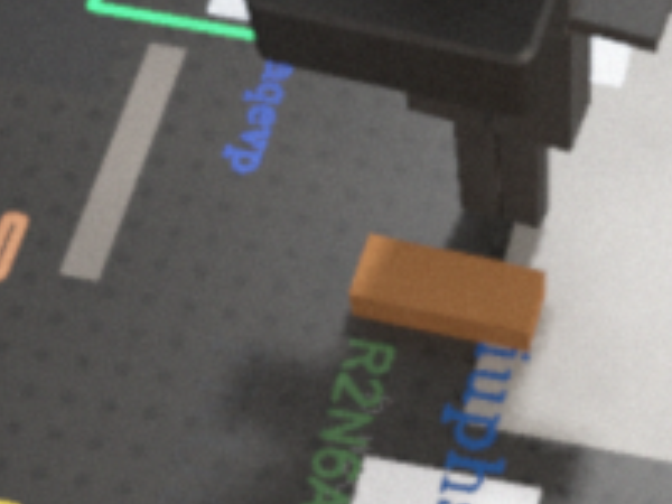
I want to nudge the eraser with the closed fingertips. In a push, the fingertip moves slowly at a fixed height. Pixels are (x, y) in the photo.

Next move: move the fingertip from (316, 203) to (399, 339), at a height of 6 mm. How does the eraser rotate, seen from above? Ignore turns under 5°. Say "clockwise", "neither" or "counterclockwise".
counterclockwise
